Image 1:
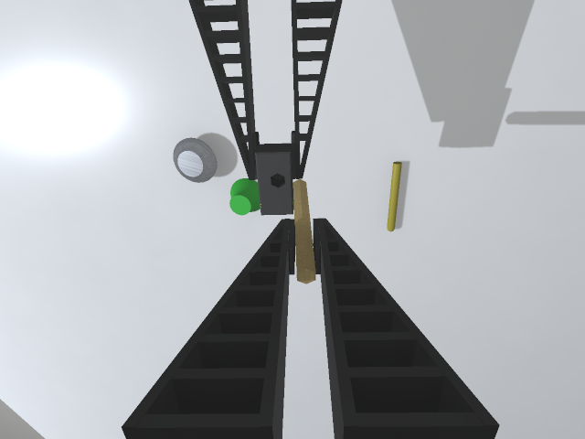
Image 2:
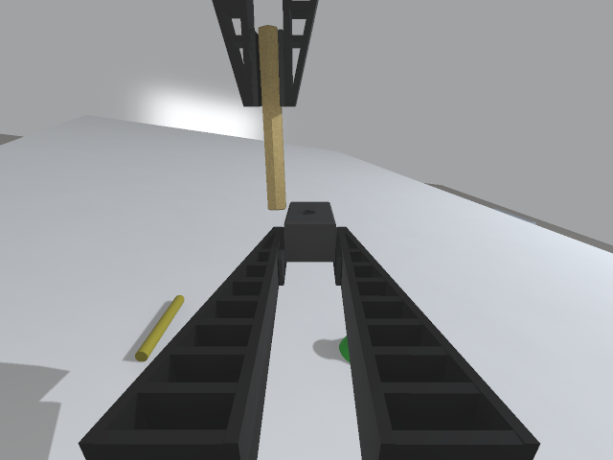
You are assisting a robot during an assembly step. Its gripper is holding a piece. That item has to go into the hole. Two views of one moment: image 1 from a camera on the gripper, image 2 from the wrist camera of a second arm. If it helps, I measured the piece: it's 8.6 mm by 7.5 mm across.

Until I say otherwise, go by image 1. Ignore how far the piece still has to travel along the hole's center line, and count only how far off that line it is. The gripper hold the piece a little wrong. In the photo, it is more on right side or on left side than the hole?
Right side
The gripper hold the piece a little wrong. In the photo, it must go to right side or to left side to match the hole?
Left side
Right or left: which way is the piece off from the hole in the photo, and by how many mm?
Right, 12 mm
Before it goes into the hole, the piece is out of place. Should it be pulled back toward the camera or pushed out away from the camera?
Pulled back
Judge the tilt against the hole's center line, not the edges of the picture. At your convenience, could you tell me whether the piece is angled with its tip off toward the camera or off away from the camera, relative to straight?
Toward
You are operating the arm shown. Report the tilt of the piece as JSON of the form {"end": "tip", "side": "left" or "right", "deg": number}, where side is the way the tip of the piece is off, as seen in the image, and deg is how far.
{"end": "tip", "side": "left", "deg": 3}
